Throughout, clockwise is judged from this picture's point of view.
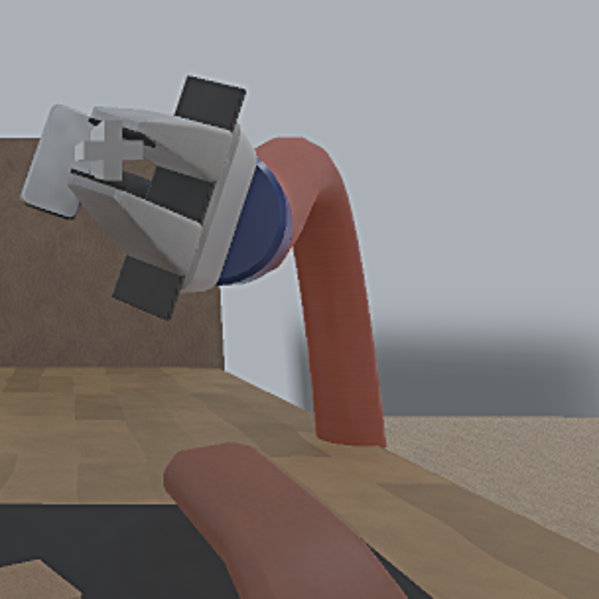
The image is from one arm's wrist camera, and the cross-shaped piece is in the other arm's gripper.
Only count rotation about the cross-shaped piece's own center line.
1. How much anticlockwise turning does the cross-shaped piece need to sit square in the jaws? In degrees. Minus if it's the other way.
-19
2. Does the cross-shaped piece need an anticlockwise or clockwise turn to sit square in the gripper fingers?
clockwise
